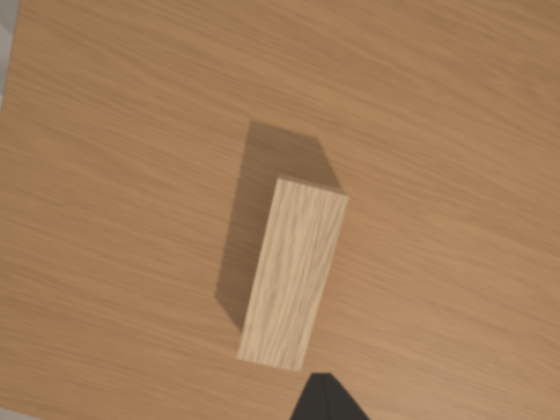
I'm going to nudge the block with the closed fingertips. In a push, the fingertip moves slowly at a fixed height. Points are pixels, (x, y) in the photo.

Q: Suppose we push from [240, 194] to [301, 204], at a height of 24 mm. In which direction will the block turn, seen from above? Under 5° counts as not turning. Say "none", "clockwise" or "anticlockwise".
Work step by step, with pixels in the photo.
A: In the photo, it goes mostly right.
The center of mass is at [289, 273].
The push's line passes above the center of mass.
Pushing right, above the center of mass, turns it clockwise.
Answer: clockwise
